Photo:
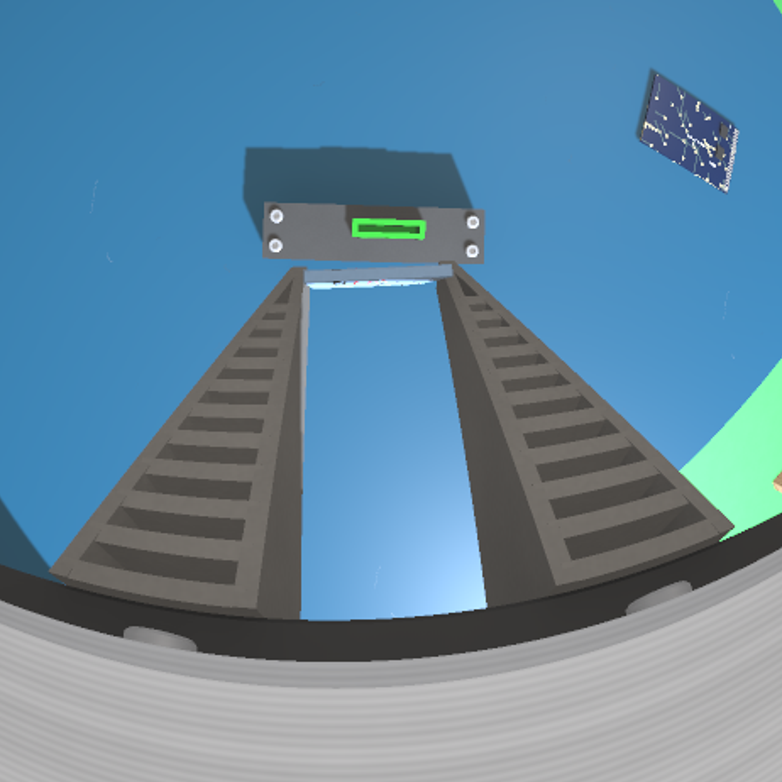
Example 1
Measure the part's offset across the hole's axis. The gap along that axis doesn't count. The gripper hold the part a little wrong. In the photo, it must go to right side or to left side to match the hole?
Right side
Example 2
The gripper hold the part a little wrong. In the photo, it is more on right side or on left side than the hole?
Left side
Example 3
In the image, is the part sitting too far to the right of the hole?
No
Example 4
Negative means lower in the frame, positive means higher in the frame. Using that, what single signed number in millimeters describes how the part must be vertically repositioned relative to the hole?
+15.1 mm
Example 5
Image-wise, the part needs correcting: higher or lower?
Higher
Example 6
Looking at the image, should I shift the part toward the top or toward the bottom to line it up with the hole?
Shift it toward the top of the image.
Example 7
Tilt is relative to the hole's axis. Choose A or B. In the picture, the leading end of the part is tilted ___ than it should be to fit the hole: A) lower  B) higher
A
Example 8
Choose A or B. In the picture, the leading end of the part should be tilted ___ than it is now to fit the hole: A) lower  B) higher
B
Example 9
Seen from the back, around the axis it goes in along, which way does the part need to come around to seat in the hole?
Clockwise
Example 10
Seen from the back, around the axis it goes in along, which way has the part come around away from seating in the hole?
Counterclockwise
